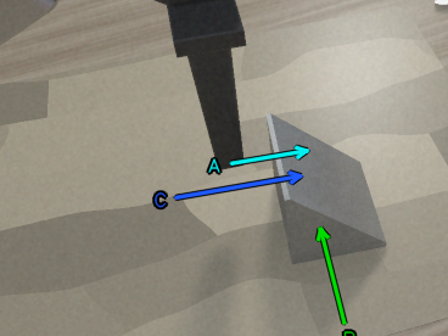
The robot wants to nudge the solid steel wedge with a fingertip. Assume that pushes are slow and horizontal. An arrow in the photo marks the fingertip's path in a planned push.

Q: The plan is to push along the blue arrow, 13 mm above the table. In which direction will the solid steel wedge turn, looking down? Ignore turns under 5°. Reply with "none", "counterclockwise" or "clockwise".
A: clockwise
